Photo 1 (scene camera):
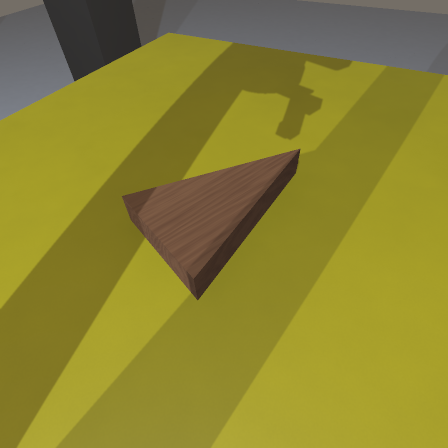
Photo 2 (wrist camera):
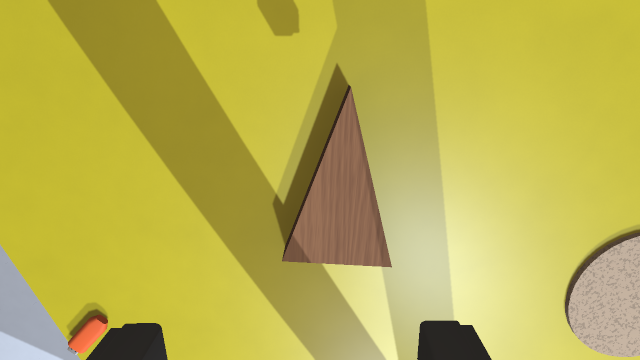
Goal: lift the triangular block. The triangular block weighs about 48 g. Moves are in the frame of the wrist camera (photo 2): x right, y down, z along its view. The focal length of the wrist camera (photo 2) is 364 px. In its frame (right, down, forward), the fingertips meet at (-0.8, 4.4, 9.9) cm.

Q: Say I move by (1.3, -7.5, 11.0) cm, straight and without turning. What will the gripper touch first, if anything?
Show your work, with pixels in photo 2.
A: Path of the gripper's tip: (291, 342) to (329, 126)
Height above the table: 14.6 cm to 1.8 cm
Nothing is in the way.
Answer: Nothing
